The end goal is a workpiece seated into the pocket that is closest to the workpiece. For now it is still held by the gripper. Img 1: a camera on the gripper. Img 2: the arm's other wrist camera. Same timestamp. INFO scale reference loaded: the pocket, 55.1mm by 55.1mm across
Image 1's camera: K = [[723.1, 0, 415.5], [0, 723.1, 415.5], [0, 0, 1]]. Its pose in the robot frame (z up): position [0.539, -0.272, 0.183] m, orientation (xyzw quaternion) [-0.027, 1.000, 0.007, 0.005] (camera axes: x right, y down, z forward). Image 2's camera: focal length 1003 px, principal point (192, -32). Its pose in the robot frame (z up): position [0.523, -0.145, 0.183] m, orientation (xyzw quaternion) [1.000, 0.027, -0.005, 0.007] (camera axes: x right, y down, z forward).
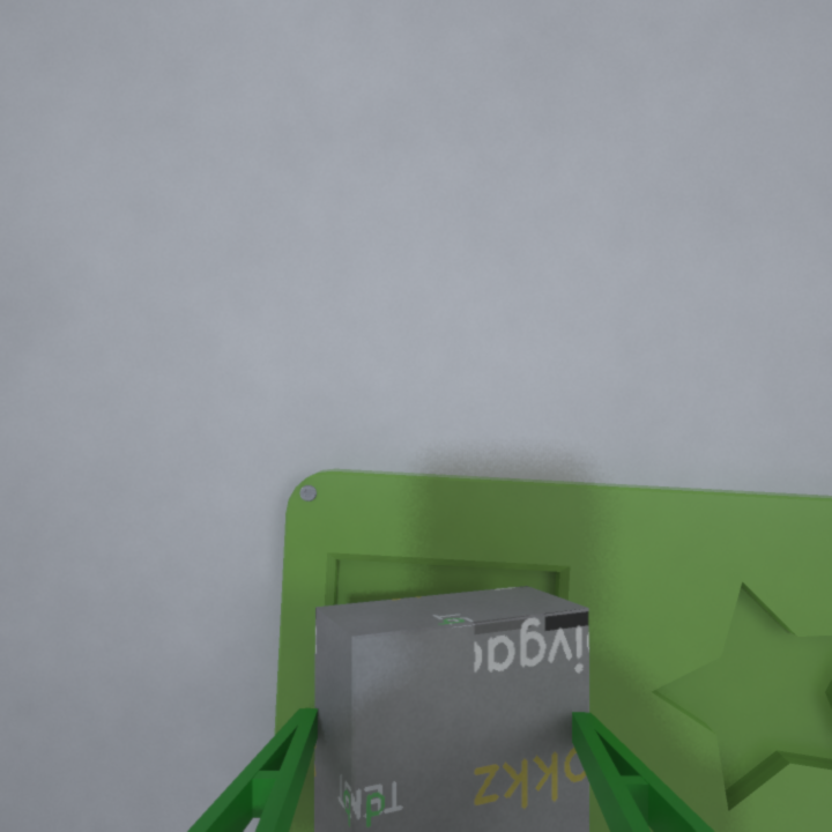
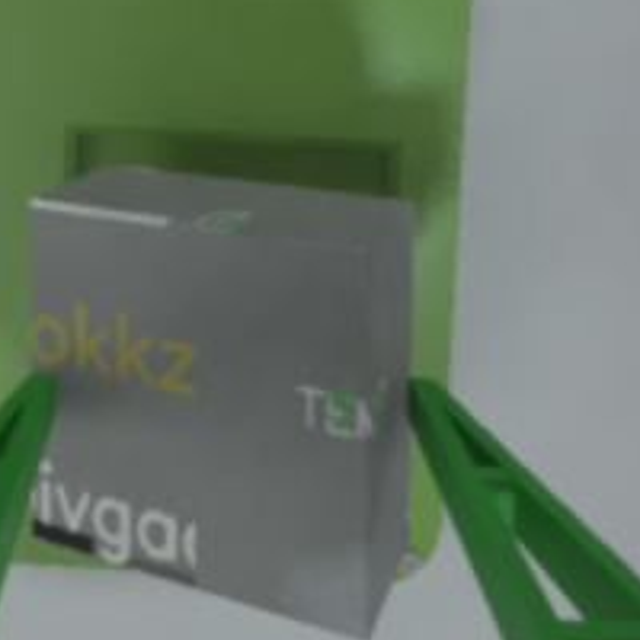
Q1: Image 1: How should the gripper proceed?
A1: Tilt the workpiece's back end 25° left, pivoting on its leading end. Twist it 3° clockwise, as seen from its back end. Move the workpiece 3.7 mm right. Then guide it straight in.
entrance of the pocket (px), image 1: (441, 680)
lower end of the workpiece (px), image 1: (427, 712)
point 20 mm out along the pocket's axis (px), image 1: (444, 715)
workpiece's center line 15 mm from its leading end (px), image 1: (458, 739)
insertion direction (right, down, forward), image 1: [0.01, -0.01, 1.00]
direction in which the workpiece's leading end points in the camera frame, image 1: [-0.41, 0.02, 0.91]
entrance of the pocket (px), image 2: (224, 299)
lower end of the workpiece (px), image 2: (251, 340)
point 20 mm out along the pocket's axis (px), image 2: (227, 344)
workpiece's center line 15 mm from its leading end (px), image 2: (212, 380)
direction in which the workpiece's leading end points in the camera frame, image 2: [0.43, -0.04, 0.90]
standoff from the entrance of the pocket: 18.5 mm
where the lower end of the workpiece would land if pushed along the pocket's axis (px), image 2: (246, 299)
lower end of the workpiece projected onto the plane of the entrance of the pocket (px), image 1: (426, 680)
